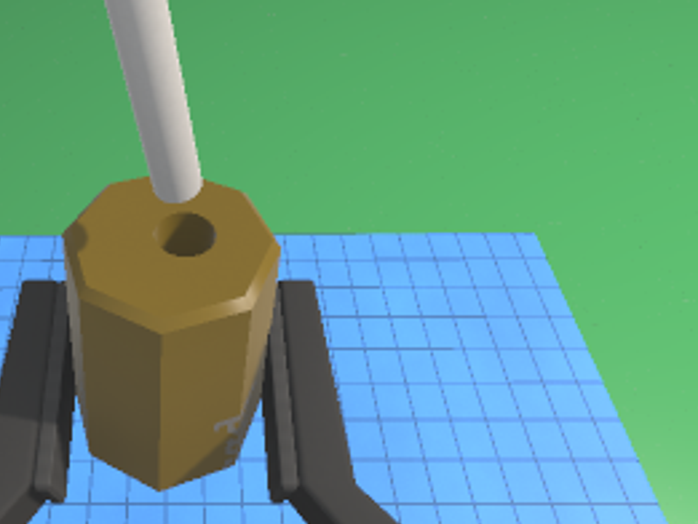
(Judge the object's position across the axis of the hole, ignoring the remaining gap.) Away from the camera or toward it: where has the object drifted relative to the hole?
Toward it

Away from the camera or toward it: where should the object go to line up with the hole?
Away from it

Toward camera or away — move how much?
3.1 mm away from the camera.

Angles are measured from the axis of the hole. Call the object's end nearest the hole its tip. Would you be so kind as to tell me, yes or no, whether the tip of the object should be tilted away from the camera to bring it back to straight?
No

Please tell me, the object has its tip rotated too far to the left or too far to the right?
Too far to the right.

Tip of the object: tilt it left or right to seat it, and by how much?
Left by 10°

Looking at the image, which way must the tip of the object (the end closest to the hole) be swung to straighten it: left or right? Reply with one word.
left

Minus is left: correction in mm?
1.3 mm
